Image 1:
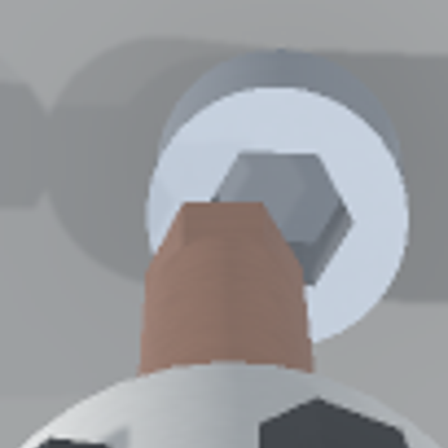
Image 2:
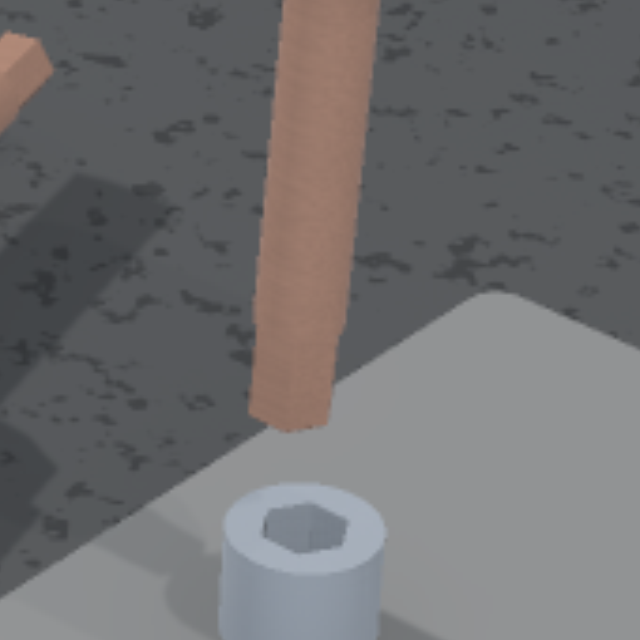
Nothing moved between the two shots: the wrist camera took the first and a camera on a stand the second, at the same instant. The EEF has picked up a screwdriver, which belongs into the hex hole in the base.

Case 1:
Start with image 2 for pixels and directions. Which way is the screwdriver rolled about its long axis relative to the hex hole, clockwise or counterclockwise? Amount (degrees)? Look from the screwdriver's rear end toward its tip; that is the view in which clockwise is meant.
Counterclockwise, 3°
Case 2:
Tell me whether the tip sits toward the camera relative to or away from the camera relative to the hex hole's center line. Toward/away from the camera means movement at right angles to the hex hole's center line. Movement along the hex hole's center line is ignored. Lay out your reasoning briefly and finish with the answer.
Image 2: tip at (289, 411), hex hole at (304, 528)
Image 1: tip at (224, 267), hex hole at (277, 219)
Let g be the gap along the axis, d the offset away from image 2's camera, and s the offset to the right in image 2
s ≈ -2.1 mm
In image 2 it looks 10.5 mm out along the axis: 0.83 g + 0.56 d = 10.5
In image 1 it looks 2.7 mm out along the axis: 0.24 g - 0.76 d - 0.6 s = 2.7
Solving: g = 11.5 mm, d = 1.7 mm
Answer: Away
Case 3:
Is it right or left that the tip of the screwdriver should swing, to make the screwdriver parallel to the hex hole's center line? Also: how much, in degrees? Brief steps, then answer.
Tip at (289, 411)
30 mm back along its center line: (318, 128)
If it were straight, that would be at (308, 124)
The difference has a component of 10.2 px right
At about 11.37 px/mm, that's 10.2 / 11.37 = 0.9 mm
Its rear end leans asin(0.9 / 30) = 2° that way, so its tip points left
Answer: Right, 2°
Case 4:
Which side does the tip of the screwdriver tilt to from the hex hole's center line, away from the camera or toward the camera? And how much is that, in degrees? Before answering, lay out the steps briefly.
If it were straight, the screwdriver would be seen about 57° from end-on
It's seen about 56° from end-on
Its rear end leans 57 - 56 = 1° toward the camera, so its tip points away from the camera
Answer: Away, 1°
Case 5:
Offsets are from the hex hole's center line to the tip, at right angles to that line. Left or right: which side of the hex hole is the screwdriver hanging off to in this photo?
left
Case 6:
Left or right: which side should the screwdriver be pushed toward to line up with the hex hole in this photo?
right
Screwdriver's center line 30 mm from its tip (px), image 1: (228, 441)
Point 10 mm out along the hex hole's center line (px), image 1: (275, 264)
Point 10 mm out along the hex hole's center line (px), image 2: (311, 436)
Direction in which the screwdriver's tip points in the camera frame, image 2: [-0.09, 0.87, 0.49]
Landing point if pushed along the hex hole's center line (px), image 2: (283, 516)
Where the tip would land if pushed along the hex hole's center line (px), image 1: (230, 215)
